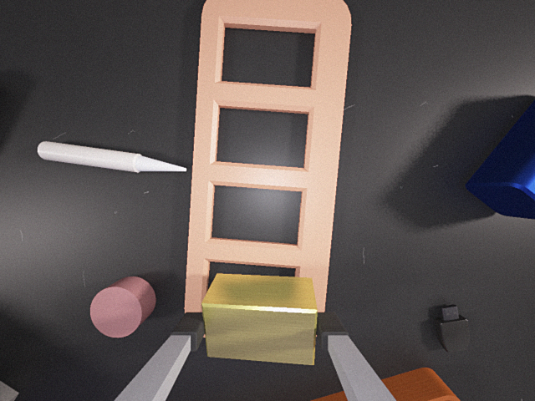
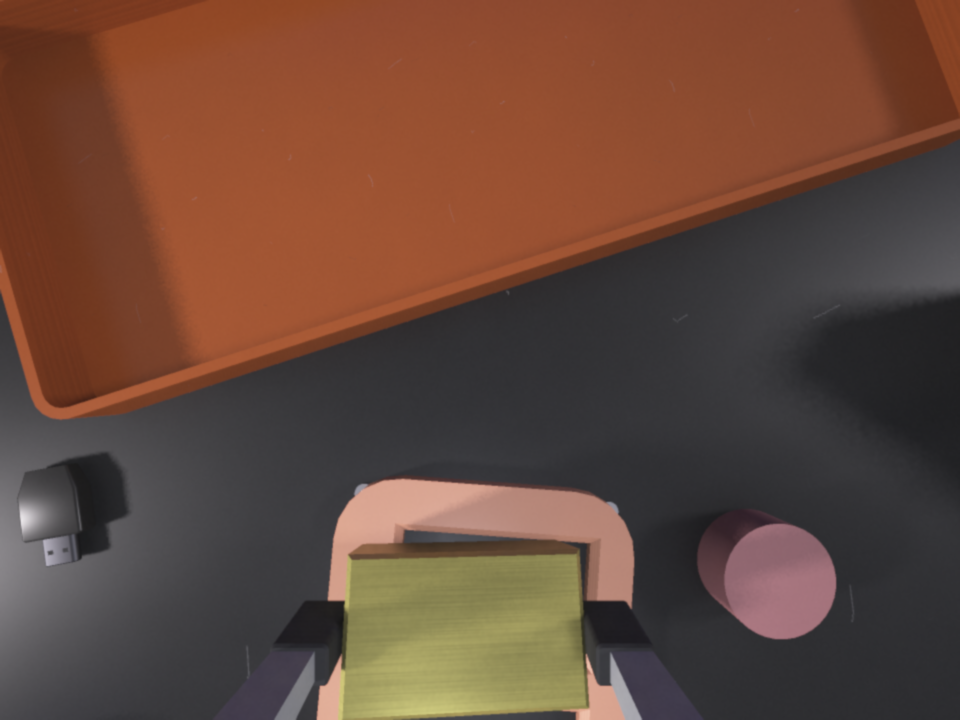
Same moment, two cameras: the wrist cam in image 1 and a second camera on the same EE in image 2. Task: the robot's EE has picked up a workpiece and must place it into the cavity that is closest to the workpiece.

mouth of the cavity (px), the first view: x=249, y=292
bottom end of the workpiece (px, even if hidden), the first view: x=264, y=298
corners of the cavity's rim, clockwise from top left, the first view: x=207, y=262, x=296, y=269, x=291, y=322, x=203, y=315
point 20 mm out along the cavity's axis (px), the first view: x=245, y=314
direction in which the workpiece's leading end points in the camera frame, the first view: [0.09, -0.27, 0.96]
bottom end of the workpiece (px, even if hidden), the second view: x=460, y=605
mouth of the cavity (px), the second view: x=493, y=598
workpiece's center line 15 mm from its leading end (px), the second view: x=464, y=621
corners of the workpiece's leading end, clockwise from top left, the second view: x=367, y=547, x=550, y=543, x=556, y=664, x=361, y=673
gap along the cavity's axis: 4.8 mm
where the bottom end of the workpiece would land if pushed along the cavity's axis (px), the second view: x=461, y=596
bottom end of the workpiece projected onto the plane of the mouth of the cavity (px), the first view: x=264, y=294
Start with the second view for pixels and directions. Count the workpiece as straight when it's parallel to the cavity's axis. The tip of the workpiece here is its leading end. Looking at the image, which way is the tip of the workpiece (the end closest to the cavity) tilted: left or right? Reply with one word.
left
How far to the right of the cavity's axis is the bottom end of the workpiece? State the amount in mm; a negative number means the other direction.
-7.9
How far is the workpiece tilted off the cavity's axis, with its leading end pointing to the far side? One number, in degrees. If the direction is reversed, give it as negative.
12.8
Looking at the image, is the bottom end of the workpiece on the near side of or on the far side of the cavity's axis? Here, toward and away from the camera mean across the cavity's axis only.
near side
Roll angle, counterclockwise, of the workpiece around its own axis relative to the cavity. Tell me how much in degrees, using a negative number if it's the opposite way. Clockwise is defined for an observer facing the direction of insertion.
4.4
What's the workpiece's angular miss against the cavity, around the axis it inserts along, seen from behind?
4.4 degrees counterclockwise
